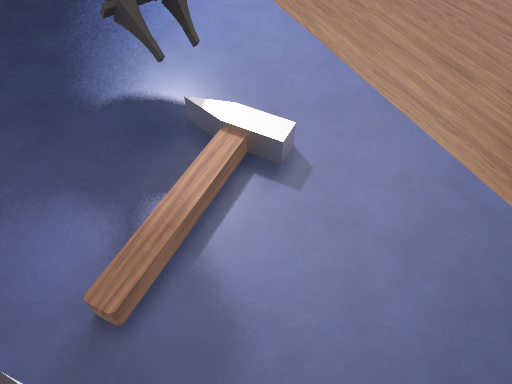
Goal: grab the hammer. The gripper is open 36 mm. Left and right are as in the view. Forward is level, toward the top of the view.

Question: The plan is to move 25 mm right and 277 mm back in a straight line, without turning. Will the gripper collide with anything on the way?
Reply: No.
